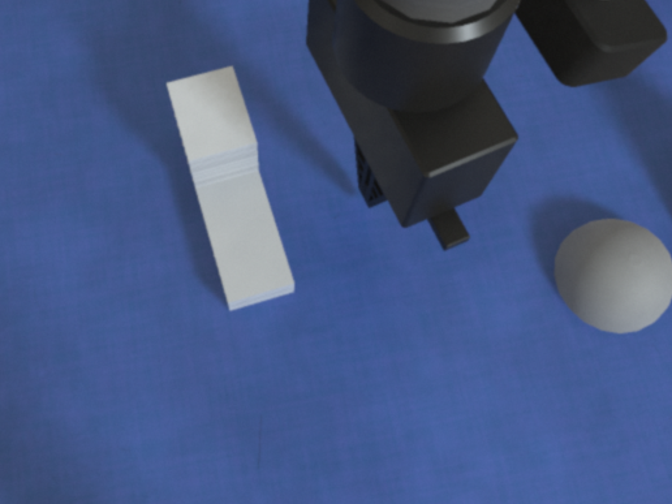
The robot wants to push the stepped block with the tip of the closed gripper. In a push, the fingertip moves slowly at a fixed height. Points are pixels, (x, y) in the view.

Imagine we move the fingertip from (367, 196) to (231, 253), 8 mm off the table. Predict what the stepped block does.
It slides, and turns clockwise by about 25° (seen from above).
